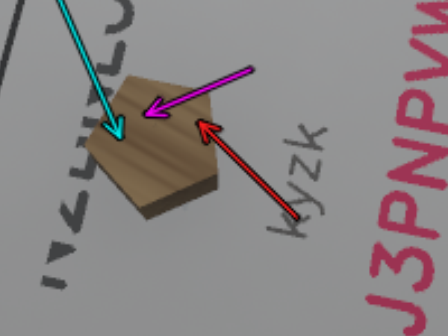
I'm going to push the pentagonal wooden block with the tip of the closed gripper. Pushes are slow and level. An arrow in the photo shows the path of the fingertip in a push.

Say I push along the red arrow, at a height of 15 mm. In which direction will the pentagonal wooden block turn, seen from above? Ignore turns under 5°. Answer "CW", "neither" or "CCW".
CCW
